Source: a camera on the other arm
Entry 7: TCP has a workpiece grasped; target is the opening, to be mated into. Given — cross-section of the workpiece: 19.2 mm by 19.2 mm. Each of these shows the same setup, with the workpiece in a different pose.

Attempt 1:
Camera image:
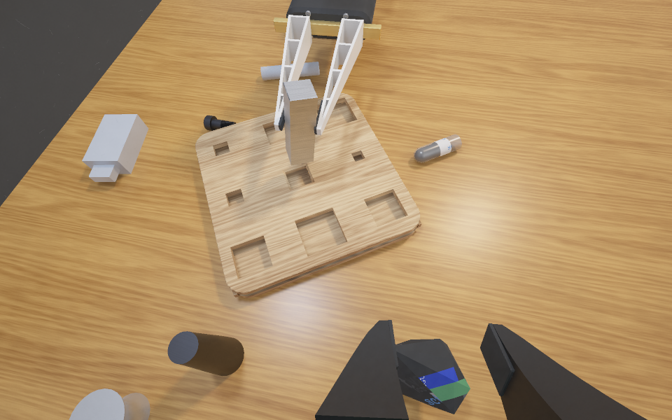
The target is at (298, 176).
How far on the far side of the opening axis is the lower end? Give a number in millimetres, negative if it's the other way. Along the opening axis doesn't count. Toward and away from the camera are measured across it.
3.4
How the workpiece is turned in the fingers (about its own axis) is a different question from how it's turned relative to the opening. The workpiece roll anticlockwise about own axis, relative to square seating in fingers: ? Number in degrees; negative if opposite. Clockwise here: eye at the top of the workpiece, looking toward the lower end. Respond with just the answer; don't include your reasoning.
28
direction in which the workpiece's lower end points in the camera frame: [-0.10, 0.52, 0.85]

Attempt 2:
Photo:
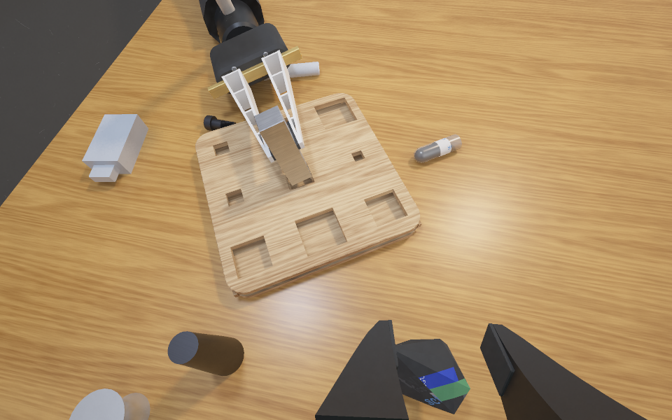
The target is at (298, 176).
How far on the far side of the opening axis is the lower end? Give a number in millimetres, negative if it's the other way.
-1.9
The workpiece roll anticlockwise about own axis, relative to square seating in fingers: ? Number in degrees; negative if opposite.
0
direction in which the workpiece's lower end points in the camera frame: [0.24, 0.51, 0.83]

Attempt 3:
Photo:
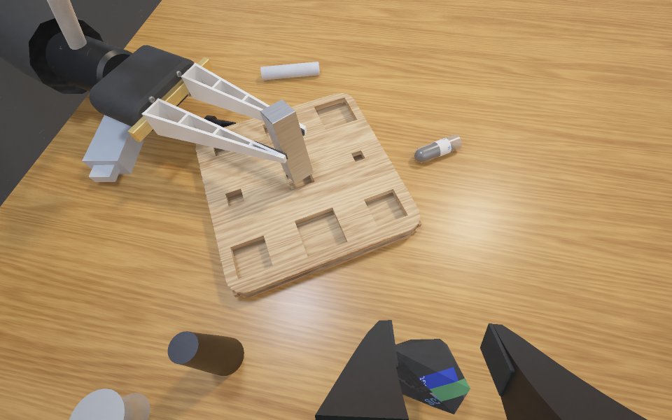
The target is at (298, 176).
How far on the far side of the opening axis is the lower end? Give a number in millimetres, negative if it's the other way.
-2.7
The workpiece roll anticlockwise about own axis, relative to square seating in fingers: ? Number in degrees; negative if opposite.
-27
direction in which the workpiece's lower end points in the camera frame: [0.13, 0.56, 0.82]

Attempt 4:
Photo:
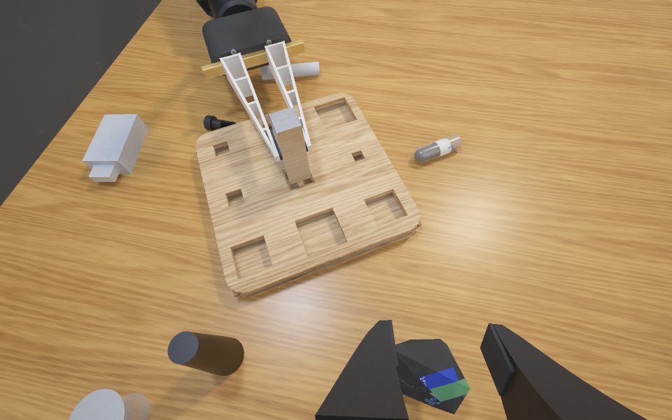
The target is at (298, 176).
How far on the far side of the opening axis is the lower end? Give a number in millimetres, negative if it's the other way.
0.0
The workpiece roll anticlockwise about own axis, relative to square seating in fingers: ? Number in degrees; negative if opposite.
0
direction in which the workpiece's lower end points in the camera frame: [0.03, 0.47, 0.88]

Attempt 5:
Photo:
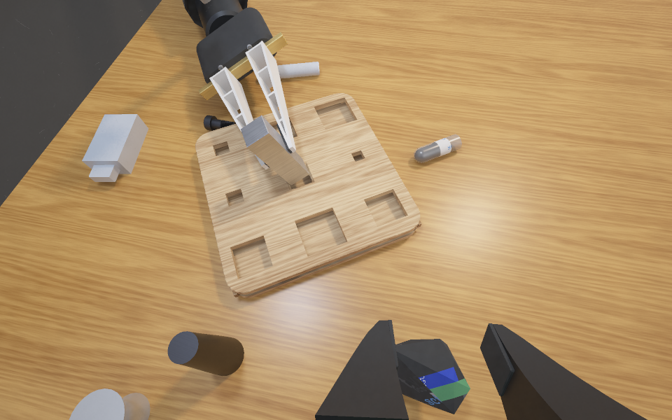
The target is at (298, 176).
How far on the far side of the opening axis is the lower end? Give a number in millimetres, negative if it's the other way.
1.8
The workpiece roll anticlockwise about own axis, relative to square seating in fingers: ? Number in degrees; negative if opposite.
0
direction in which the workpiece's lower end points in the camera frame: [0.36, 0.35, 0.87]

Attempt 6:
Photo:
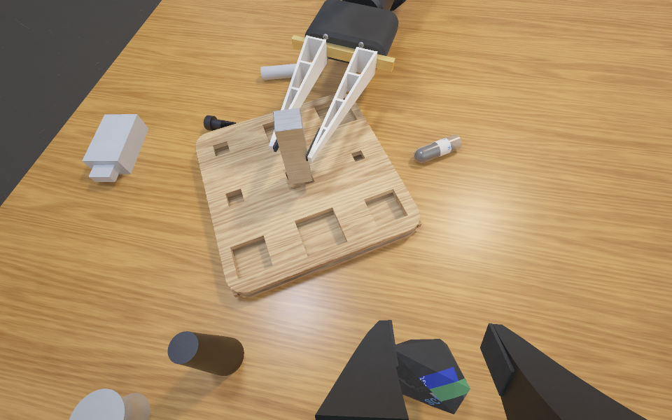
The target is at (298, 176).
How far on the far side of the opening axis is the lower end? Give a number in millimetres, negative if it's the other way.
-5.1
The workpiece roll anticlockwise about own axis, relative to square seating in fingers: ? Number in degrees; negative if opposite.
28
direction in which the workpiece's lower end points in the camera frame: [0.03, 0.47, 0.88]

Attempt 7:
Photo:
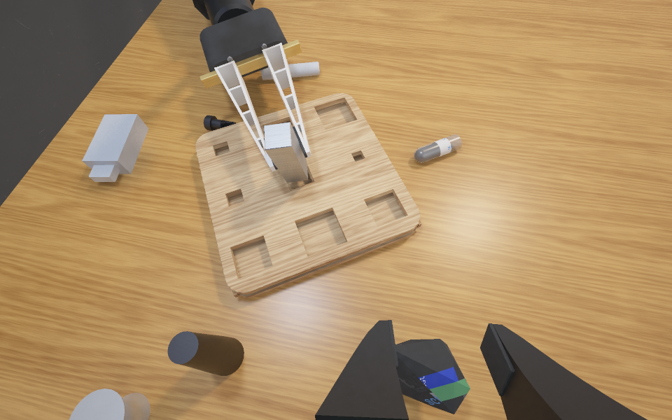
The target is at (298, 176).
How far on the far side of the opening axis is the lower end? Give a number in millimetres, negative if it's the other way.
2.2
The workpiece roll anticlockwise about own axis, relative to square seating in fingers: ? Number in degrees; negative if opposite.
-17
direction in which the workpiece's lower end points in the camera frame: [0.09, 0.27, 0.96]

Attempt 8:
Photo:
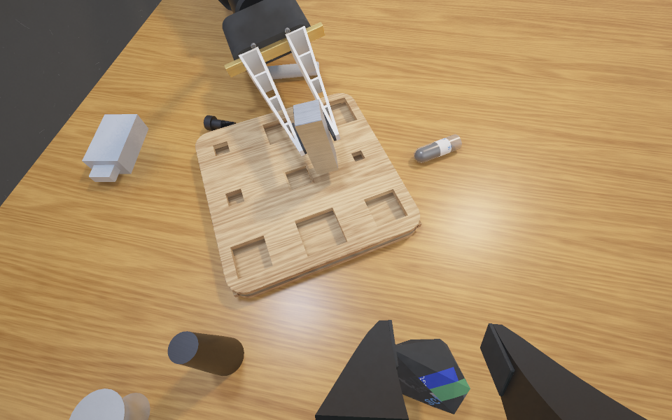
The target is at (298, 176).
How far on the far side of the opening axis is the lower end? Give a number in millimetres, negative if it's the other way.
0.4
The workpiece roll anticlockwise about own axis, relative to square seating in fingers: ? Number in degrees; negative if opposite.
-14
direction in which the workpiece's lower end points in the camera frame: [0.18, 0.40, 0.90]
